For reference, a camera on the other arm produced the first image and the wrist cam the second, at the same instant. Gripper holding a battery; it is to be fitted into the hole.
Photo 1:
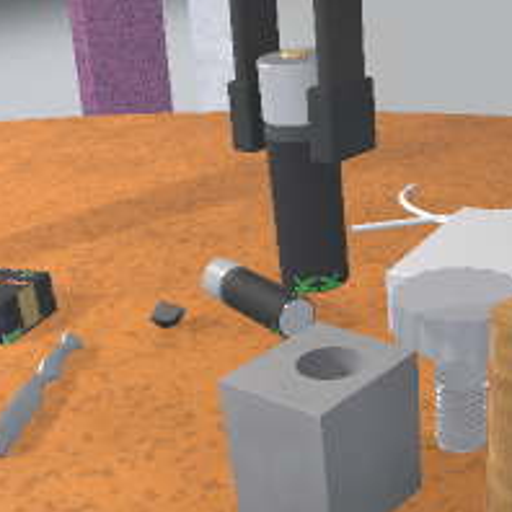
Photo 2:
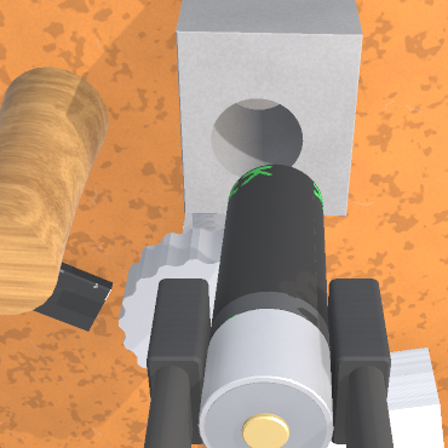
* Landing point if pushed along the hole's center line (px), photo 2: x=274, y=144
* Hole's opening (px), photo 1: x=330, y=362
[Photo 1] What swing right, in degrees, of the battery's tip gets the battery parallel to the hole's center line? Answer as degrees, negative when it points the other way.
-1
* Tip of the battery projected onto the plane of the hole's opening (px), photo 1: x=321, y=358
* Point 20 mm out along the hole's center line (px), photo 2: x=256, y=183
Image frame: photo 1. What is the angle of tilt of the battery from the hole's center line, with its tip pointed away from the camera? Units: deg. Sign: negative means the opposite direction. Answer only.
4
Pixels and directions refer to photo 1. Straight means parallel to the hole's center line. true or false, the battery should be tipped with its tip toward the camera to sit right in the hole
true
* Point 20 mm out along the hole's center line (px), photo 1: x=326, y=305
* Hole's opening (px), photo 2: x=257, y=140
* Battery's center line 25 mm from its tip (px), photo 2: x=272, y=269
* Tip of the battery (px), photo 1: x=315, y=278
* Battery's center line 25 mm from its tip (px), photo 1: x=308, y=203
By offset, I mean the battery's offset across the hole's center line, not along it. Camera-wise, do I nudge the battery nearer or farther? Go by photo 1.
nearer
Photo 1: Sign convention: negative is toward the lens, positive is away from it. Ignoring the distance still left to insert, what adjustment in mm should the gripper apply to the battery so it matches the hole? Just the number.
-4
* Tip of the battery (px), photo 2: x=275, y=206
